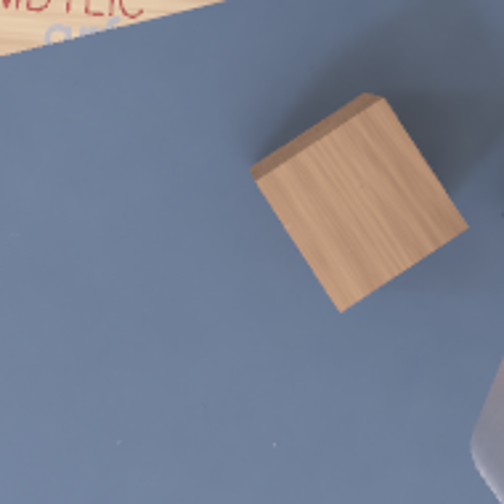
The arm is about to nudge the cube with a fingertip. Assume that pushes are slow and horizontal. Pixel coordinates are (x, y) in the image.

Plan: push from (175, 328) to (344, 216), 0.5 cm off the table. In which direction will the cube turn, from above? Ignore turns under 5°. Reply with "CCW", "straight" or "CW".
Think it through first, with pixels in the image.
In the image, it goes mostly right.
The center of mass is at (353, 196). Projected to the push's height, it's at (347, 190).
The push's line passes below the center of mass.
Pushing right, below the center of mass, turns it counterclockwise.
Answer: CCW
